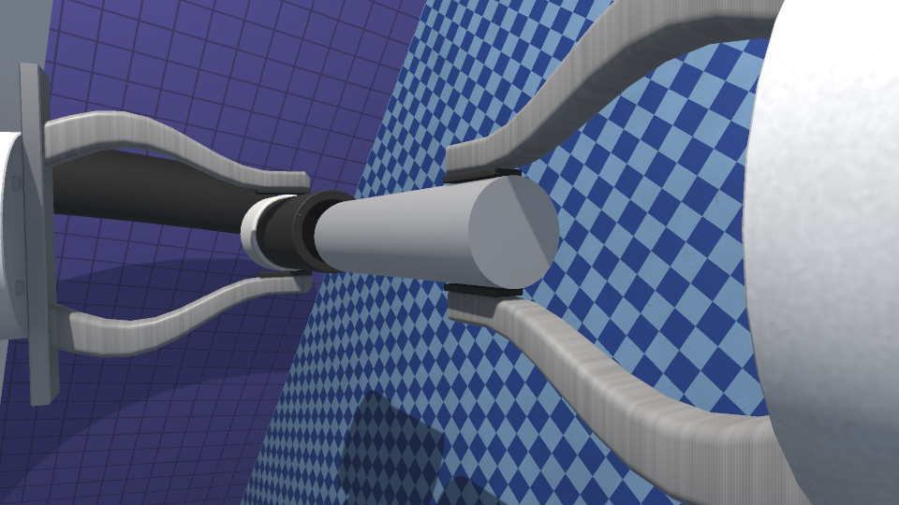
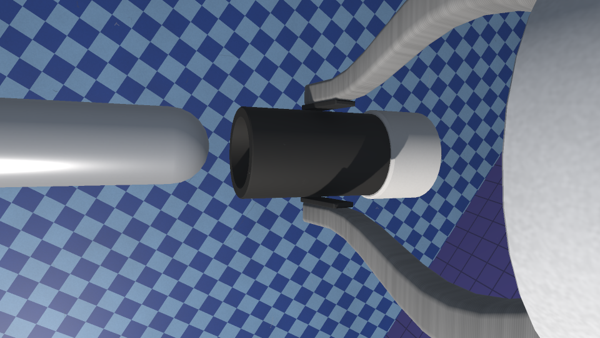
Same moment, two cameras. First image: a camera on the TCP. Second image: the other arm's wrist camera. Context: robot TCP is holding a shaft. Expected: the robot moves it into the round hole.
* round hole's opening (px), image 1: (333, 231)
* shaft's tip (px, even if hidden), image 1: (337, 237)
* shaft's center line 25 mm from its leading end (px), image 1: (365, 236)
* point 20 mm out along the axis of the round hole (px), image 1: (354, 230)
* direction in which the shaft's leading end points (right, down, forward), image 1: [-0.52, -0.01, 0.86]
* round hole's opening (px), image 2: (239, 152)
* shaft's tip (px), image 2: (207, 145)
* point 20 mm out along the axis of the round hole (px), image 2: (180, 151)
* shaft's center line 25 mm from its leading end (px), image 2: (125, 144)
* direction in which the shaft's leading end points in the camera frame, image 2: [0.92, -0.01, 0.40]
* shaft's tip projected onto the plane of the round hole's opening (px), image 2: (241, 146)
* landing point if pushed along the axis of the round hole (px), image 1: (326, 237)
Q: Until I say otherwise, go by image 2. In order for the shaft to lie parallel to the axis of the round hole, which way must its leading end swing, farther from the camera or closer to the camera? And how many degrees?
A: 1° closer
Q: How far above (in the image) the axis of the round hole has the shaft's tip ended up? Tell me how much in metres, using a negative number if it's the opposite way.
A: +0.002
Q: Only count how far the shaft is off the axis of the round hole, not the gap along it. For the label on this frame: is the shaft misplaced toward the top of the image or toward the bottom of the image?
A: Top
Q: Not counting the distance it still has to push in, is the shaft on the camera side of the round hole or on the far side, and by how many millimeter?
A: On the camera side, 3 mm.
